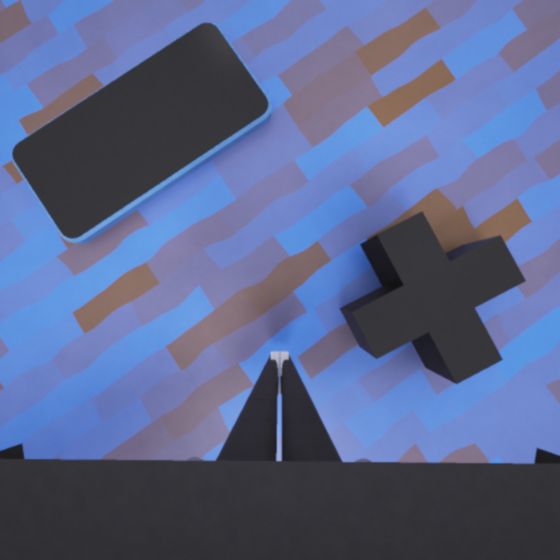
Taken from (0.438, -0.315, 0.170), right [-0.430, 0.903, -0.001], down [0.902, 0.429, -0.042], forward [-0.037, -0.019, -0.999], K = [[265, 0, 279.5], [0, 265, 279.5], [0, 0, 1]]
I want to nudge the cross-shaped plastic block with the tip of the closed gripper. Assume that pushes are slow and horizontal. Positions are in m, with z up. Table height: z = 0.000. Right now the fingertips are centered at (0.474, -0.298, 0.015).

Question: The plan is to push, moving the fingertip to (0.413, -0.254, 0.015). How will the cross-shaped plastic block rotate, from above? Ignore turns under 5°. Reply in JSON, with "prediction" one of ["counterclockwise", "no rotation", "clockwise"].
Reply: {"prediction": "clockwise"}

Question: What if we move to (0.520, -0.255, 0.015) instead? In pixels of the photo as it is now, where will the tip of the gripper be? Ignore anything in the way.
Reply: (314, 466)

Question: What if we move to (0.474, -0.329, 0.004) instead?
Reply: (235, 333)

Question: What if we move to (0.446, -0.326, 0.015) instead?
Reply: (258, 294)
